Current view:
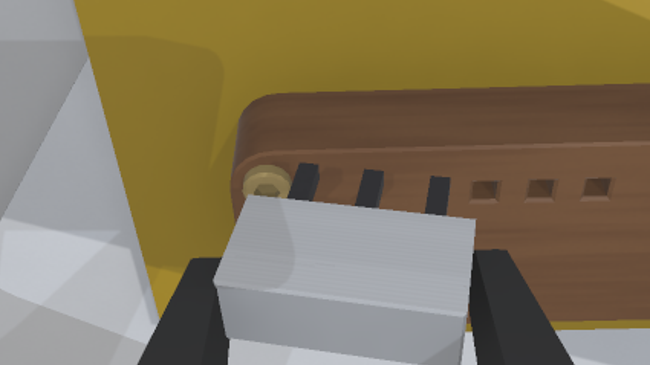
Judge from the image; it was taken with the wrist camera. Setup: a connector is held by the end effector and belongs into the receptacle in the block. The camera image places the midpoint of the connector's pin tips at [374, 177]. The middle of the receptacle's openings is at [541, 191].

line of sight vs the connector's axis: 42°

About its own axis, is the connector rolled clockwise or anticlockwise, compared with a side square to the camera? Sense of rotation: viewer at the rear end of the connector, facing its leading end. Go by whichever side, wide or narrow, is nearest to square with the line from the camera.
anticlockwise

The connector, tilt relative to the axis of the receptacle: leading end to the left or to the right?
right

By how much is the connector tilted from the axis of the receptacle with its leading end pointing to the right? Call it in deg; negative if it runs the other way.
11
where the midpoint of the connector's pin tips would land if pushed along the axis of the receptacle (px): [370, 122]

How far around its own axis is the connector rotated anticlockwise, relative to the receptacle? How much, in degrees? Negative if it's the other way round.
0
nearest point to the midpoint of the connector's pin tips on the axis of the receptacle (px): [558, 247]

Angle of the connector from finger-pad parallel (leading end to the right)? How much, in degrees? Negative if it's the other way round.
12

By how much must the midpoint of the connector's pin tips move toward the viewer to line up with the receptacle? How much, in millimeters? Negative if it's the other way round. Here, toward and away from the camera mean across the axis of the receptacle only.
-18

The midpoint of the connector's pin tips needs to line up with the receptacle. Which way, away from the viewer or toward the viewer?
away
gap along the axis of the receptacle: 11 mm
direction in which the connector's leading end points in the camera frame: [0.19, -0.66, 0.73]
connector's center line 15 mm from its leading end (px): [352, 267]
